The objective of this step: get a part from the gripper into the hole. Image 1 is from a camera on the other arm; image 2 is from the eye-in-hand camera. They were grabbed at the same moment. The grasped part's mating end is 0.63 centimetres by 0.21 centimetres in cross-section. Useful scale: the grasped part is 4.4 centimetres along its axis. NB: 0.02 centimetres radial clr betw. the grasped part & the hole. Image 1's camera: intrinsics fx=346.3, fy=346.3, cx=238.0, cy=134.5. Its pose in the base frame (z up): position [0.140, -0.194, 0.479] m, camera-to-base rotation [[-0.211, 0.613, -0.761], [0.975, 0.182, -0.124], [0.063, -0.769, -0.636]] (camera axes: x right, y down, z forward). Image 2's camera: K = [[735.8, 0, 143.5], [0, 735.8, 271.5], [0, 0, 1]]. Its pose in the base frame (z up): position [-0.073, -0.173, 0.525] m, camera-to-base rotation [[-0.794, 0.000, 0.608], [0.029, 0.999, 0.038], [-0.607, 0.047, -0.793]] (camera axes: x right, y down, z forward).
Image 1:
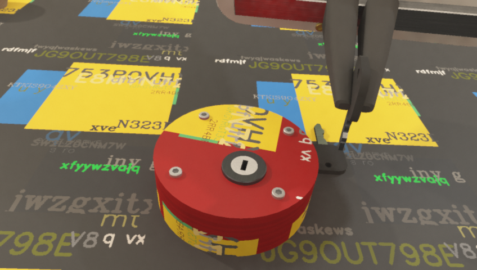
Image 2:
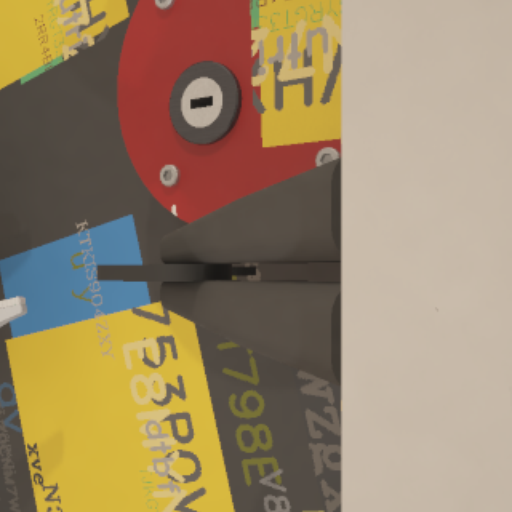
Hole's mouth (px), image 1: (244, 165)
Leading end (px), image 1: (340, 149)
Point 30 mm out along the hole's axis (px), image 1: (249, 111)
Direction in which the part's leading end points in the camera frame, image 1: [-0.02, 0.76, 0.65]
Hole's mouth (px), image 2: (201, 102)
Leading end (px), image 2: (250, 270)
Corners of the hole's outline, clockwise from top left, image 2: (190, 99), (212, 95), (213, 105), (190, 109)
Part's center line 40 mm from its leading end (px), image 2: (142, 272)
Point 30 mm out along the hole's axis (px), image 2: (126, 84)
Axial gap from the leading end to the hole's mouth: 6.4 mm
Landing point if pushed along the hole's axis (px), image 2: (263, 269)
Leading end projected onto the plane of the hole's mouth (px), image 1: (337, 158)
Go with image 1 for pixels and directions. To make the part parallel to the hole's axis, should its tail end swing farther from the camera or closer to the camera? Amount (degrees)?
Farther, 1°
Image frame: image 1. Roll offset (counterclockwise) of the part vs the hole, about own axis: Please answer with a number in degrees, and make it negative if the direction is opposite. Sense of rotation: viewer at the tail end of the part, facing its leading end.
0
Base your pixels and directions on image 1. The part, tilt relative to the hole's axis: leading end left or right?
Right
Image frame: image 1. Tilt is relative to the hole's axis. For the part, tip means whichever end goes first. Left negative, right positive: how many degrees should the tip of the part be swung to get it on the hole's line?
-2°
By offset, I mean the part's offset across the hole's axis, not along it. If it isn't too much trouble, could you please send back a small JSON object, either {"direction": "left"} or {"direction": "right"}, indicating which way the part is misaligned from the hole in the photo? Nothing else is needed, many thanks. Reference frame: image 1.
{"direction": "right"}
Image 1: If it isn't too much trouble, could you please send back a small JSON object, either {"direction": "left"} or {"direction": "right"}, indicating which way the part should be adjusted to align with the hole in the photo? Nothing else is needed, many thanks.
{"direction": "left"}
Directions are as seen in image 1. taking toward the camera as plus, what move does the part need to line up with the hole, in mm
+18.6 mm
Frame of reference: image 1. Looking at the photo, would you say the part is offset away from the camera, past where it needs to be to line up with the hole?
Yes
